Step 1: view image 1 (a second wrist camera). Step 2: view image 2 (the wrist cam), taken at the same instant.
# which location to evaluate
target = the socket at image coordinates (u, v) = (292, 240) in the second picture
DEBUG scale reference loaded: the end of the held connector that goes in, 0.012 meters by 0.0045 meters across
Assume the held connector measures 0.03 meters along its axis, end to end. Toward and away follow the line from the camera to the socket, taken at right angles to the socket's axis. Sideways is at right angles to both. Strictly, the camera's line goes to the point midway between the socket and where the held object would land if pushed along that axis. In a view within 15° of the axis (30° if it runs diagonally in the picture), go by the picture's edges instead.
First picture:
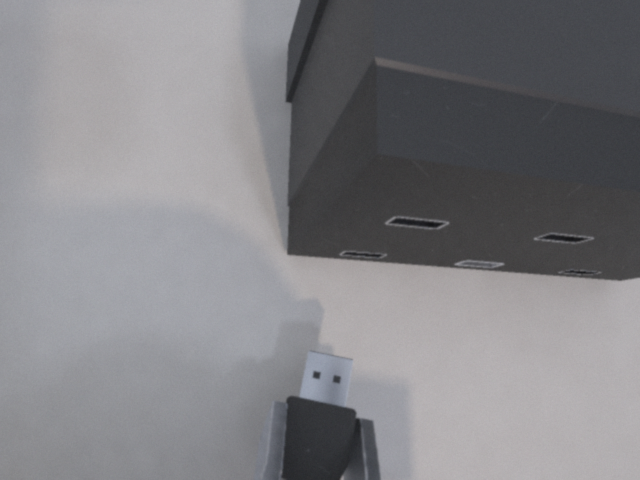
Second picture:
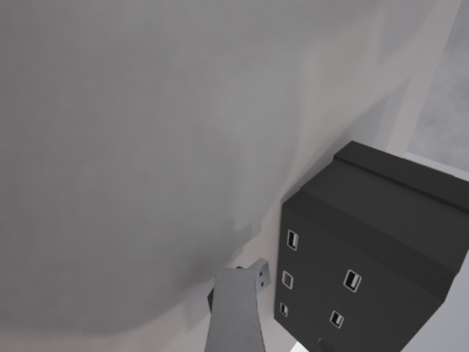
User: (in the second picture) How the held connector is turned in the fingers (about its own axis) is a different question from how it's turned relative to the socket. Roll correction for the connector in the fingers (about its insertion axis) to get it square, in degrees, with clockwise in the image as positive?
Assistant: 15°

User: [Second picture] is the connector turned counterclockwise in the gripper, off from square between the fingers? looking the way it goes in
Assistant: yes

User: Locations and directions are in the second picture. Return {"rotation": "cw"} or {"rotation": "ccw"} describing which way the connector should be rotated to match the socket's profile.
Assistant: {"rotation": "cw"}

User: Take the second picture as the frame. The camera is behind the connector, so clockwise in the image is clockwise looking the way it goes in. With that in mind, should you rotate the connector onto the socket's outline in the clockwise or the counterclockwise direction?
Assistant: Rotate it in the clockwise direction.

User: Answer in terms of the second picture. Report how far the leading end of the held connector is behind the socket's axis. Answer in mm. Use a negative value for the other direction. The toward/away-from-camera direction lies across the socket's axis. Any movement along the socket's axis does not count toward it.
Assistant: -13.0

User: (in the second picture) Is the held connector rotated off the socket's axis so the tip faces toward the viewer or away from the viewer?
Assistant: Away

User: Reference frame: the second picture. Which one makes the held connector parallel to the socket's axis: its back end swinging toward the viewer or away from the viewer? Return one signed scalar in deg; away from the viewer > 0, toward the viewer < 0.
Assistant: 10
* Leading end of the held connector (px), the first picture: (331, 355)
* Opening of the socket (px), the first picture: (363, 254)
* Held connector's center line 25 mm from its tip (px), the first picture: (312, 458)
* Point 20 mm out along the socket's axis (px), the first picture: (363, 321)
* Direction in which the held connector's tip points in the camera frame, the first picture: [0.20, -0.93, 0.31]
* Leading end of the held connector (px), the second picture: (266, 270)
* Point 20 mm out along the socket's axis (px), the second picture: (268, 263)
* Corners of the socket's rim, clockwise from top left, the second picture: (289, 230), (297, 235), (295, 249), (287, 244)
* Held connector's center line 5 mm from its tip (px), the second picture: (258, 276)
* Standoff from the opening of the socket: 29.5 mm
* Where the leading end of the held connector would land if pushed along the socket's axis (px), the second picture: (304, 232)
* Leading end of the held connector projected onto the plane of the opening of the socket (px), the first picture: (332, 246)

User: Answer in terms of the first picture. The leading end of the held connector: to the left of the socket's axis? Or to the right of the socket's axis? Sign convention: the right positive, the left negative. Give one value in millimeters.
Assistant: -8.9
